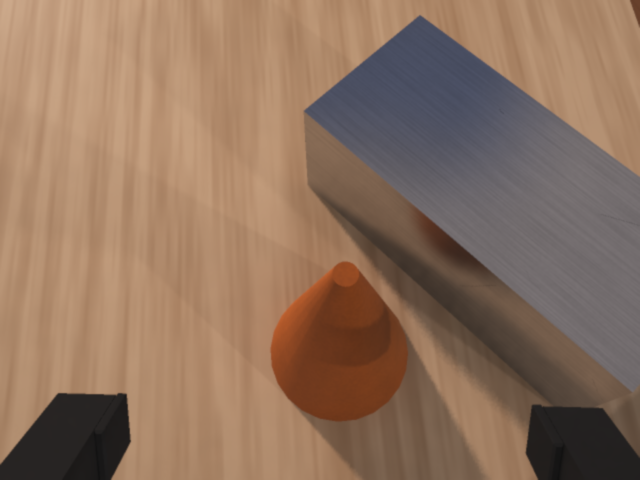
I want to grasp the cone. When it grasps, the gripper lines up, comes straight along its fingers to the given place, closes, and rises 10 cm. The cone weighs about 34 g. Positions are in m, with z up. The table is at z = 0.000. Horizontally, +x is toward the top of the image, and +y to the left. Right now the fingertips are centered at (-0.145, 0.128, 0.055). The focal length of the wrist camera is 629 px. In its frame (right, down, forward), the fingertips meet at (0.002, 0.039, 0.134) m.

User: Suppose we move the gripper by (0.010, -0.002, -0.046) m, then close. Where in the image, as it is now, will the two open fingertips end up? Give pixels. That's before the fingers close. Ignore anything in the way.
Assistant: (186, 402) and (482, 410)

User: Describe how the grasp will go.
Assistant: It slips out as the fingers close.

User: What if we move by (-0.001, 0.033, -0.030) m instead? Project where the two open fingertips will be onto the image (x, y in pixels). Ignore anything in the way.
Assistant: (36, 436) and (365, 446)

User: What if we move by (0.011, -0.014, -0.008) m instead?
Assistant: (204, 372) and (571, 382)

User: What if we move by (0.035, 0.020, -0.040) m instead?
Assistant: (115, 314) and (404, 321)

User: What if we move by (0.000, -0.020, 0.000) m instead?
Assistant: (223, 417) and (623, 428)
